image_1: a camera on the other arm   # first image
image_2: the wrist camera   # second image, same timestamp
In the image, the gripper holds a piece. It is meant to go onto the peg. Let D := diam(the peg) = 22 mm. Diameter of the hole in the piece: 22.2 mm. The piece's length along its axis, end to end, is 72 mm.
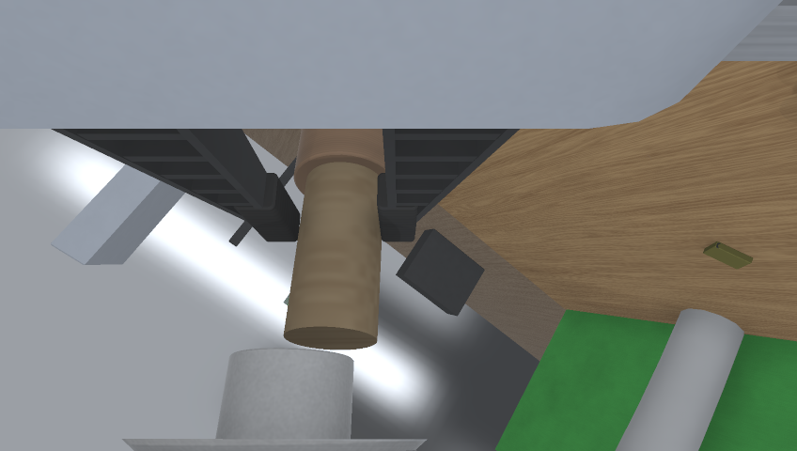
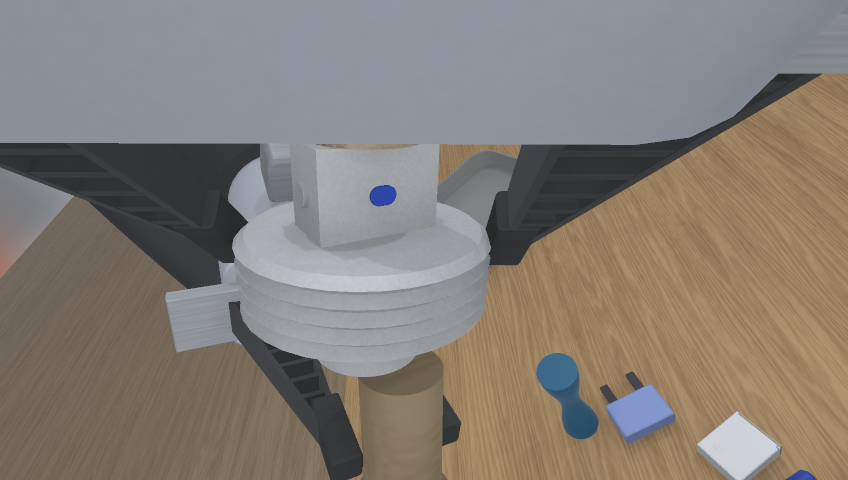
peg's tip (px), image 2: [400, 367]
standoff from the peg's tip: 5.8 mm
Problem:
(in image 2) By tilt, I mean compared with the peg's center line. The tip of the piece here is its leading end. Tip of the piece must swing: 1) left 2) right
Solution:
2
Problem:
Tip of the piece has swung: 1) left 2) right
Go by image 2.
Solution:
1
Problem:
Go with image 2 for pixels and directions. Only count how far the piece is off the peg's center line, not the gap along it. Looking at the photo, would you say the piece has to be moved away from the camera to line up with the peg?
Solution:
No
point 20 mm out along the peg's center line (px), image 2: [399, 297]
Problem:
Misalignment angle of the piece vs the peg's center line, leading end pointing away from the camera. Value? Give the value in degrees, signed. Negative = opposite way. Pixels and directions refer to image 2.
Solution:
+1.9
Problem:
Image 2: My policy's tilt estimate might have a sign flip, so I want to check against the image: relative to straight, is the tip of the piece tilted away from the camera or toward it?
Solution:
The tip is tilted away from the camera.
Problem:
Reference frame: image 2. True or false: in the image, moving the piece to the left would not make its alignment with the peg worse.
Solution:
False
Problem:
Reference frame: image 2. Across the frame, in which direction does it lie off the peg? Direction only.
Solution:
left
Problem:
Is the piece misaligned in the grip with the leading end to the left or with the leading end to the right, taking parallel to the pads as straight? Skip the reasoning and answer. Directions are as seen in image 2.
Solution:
left
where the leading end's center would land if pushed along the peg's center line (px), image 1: [296, 332]
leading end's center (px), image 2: [367, 344]
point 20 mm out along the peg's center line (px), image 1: [322, 432]
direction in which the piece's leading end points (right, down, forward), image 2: [-0.04, 0.93, 0.37]
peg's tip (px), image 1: [330, 339]
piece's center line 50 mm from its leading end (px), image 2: [365, 149]
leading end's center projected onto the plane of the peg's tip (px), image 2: [368, 363]
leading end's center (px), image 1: [293, 359]
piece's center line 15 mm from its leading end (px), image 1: [285, 434]
